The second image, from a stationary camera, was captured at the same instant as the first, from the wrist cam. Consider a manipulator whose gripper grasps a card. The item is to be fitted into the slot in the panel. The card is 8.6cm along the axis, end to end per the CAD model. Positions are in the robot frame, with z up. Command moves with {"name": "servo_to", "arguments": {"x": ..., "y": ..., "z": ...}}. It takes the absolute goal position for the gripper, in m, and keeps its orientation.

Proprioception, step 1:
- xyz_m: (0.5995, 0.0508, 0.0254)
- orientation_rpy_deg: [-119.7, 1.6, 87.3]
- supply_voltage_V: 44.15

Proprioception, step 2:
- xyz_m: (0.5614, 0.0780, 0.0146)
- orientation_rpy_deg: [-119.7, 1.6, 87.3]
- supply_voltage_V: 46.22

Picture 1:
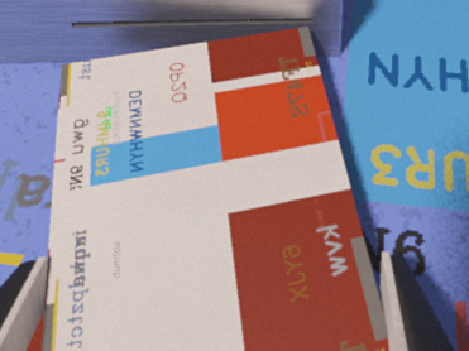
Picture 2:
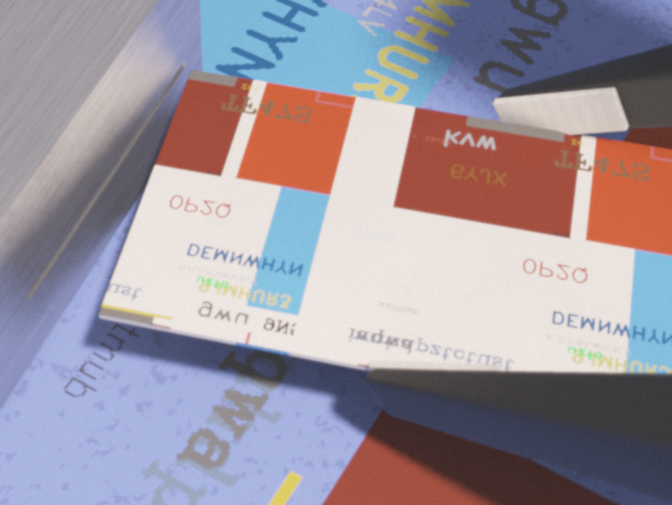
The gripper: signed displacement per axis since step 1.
(-0.0381, 0.0272, -0.0108)
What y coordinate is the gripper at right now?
0.0780
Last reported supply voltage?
46.22 V
